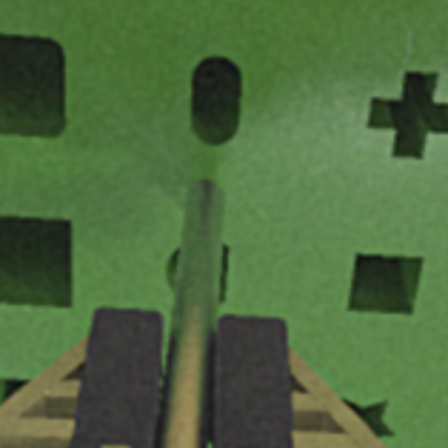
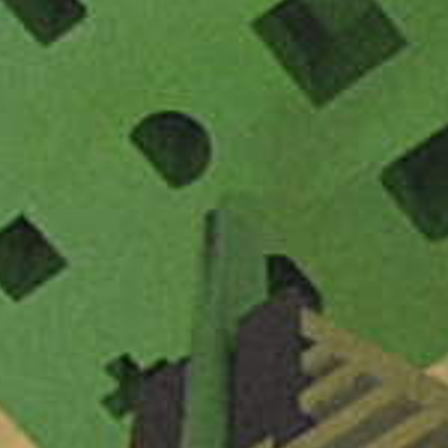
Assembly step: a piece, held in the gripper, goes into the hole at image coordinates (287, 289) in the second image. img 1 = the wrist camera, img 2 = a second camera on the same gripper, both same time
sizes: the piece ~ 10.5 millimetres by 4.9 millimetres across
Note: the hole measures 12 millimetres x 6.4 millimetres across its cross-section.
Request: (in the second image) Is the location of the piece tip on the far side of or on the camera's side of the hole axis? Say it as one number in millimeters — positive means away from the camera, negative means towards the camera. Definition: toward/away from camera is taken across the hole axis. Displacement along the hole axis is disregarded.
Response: -11
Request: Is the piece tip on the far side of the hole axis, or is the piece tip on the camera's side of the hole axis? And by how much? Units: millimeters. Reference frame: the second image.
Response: 11 mm to the camera's side
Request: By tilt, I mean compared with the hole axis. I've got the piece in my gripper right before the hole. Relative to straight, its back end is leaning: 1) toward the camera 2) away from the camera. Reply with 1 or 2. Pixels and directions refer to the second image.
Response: 1
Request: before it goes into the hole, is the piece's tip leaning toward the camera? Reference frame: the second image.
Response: no
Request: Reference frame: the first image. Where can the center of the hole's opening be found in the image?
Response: (215, 101)
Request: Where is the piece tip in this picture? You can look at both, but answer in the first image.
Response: (205, 214)
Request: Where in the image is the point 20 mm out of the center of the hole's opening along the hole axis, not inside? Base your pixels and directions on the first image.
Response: (213, 172)
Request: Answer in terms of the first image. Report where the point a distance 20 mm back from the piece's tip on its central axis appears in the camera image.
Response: (196, 304)
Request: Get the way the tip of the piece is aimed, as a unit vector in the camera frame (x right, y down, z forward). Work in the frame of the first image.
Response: [0.00, -0.60, 0.80]
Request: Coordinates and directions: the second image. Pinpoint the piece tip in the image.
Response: (232, 241)
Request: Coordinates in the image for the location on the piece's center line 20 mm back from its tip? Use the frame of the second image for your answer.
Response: (231, 318)
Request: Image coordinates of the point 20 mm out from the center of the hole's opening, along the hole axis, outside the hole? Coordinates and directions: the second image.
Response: (294, 374)
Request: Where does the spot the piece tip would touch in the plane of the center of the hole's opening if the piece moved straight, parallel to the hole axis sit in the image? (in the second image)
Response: (232, 219)
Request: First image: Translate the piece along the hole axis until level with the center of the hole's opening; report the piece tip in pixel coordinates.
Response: (206, 191)
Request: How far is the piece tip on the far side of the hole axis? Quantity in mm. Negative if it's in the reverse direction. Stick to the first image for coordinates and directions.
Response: 13
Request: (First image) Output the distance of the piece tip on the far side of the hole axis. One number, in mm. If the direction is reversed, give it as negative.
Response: 13
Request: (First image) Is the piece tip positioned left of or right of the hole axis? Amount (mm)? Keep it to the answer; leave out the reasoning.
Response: 1 mm left
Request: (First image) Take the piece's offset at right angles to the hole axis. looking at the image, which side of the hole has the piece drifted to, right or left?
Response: left
